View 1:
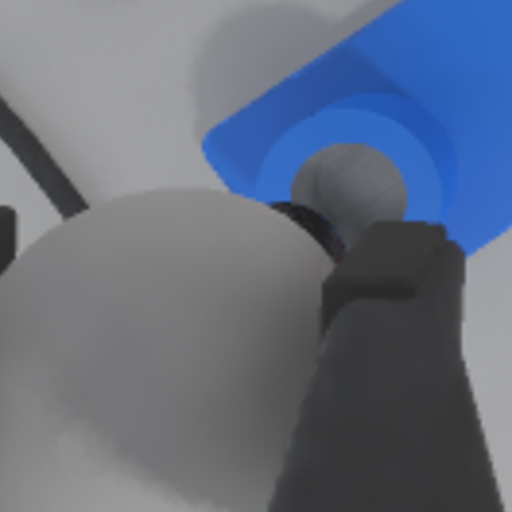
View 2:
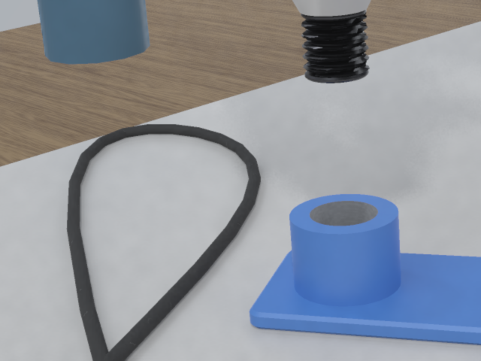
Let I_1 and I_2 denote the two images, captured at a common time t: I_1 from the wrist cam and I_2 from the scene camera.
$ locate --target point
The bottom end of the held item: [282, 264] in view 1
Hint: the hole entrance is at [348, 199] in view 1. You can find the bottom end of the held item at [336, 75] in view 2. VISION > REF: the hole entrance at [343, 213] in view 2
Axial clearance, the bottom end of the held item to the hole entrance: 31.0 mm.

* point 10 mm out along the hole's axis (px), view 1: [330, 217]
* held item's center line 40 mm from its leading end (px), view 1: [122, 417]
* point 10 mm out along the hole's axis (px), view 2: [341, 170]
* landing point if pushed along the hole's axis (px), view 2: [344, 213]
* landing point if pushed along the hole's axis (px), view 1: [350, 199]
